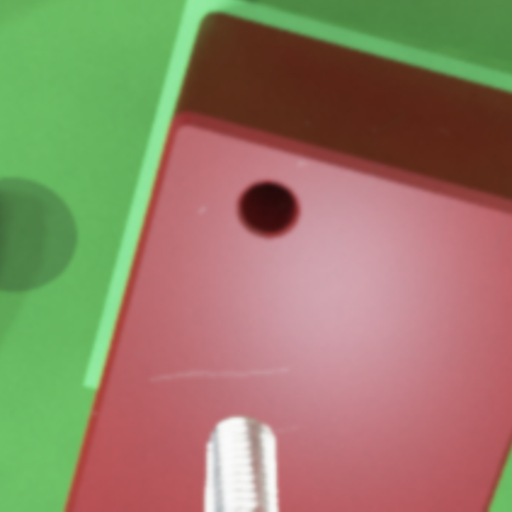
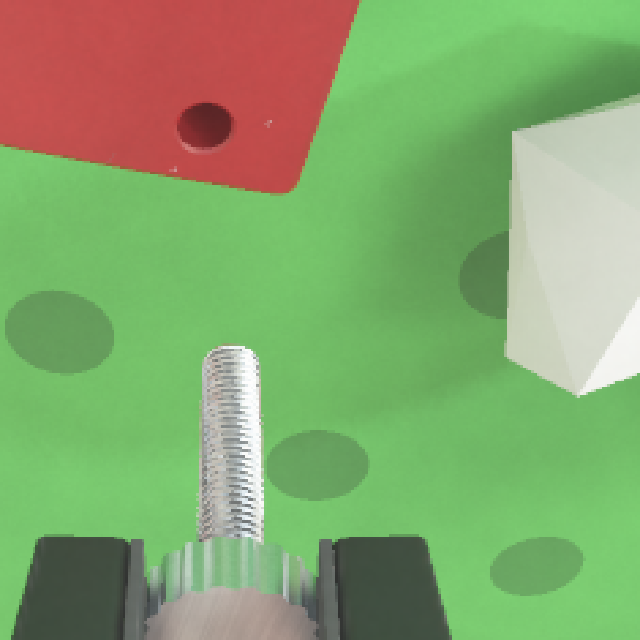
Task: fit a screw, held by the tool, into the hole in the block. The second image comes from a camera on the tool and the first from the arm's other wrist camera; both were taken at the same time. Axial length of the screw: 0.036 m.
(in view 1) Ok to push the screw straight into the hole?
Not yet. Swing the screw's back end 5 degrees left and 3 degrees towards the camera, pivoting on its leading end. Then slide it straight in.
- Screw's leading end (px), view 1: [241, 441]
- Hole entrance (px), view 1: [268, 209]
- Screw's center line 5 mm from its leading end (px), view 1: [241, 480]
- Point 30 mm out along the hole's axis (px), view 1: [251, 350]
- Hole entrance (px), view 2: [204, 128]
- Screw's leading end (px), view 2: [231, 364]
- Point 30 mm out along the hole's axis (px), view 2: [221, 275]
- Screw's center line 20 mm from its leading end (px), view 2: [231, 502]
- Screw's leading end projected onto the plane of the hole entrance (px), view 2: [204, 128]
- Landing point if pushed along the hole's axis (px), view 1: [268, 209]

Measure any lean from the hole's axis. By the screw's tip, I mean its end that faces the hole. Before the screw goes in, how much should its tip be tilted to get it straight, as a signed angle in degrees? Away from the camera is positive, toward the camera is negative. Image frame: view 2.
-4°

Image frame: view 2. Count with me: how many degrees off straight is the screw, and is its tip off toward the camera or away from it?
4 degrees, away from the camera.
